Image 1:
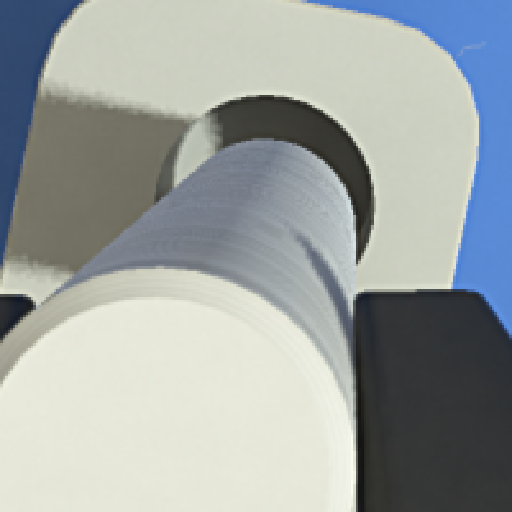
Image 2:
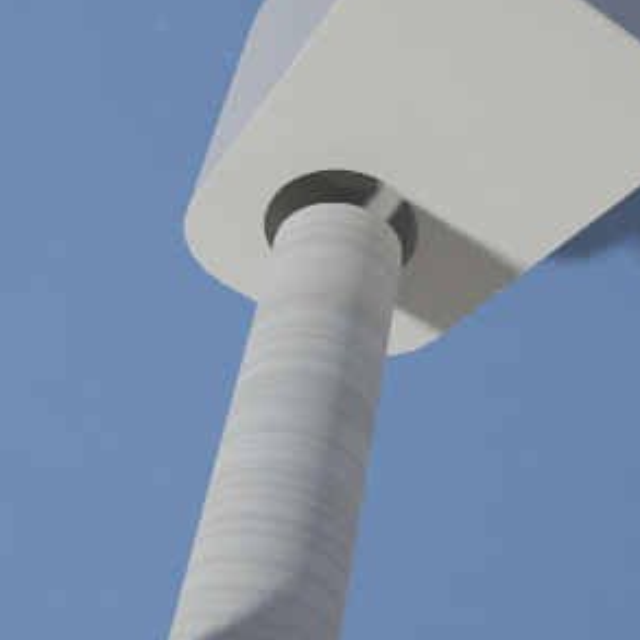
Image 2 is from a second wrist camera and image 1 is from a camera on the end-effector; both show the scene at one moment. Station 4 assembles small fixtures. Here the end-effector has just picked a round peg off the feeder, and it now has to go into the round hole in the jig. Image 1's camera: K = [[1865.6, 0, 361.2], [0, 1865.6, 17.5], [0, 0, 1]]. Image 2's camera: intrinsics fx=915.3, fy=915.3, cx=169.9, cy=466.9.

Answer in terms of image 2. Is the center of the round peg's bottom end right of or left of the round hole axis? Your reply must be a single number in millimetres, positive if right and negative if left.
0.3
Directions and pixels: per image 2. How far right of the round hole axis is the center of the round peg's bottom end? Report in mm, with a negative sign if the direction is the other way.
0.3
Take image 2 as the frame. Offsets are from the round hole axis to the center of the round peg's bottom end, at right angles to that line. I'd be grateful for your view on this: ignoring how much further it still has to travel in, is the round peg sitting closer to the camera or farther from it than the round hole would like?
closer
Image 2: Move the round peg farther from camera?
Yes
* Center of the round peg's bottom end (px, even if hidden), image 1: (264, 229)
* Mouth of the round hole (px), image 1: (264, 204)
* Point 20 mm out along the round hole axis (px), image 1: (254, 227)
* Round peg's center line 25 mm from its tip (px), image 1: (250, 261)
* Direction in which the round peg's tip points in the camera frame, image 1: [0.00, 0.01, 1.00]
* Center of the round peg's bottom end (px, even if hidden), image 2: (338, 247)
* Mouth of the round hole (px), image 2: (339, 232)
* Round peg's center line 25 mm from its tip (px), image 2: (307, 389)
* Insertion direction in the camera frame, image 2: [0.25, -0.82, 0.51]
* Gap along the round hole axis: 4.8 mm
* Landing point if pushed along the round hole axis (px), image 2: (343, 223)
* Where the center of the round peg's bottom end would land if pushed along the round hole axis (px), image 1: (266, 223)
